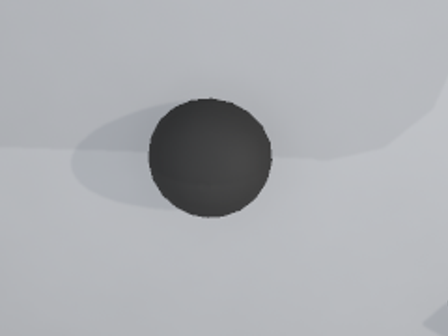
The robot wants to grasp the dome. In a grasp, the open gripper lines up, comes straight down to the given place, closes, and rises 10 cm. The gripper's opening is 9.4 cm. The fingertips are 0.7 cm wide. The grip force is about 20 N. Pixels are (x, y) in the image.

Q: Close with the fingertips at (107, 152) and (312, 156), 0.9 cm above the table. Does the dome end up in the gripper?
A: Yes.
